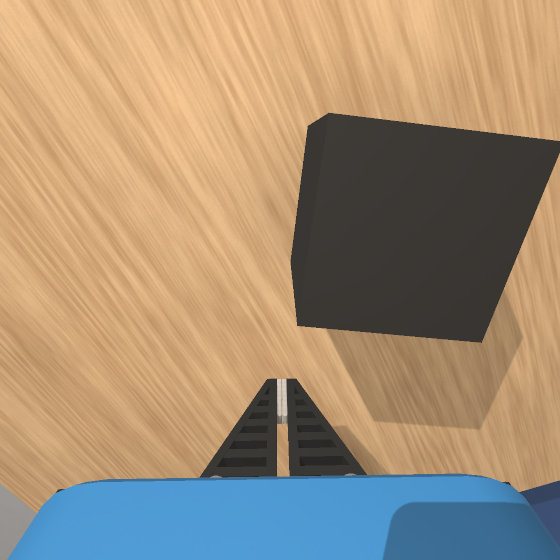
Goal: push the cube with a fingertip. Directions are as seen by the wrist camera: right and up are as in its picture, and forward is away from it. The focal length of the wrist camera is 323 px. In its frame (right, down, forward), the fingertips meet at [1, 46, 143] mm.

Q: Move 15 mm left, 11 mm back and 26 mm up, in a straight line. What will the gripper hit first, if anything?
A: Nothing

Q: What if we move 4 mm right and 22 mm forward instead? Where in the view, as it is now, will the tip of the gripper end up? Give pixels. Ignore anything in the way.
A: [289, 369]

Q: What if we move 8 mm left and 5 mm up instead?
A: [262, 372]
